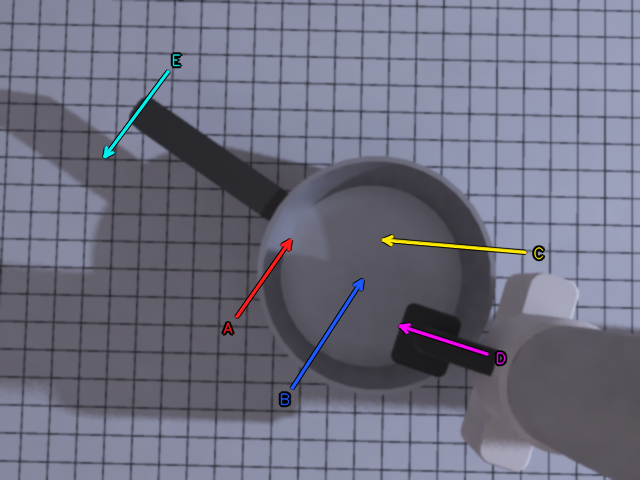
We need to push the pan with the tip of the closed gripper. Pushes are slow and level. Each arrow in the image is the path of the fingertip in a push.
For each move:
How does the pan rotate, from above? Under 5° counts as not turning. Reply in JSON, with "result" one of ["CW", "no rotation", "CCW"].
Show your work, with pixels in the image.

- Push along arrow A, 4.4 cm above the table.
Center of mass: (364, 269)
Path: (236, 316) to (290, 240)
Looking along the push, its line passes 5.1 cm left of the center of mass.
Pushing on the left turns it clockwise.
Answer: {"result": "CW"}
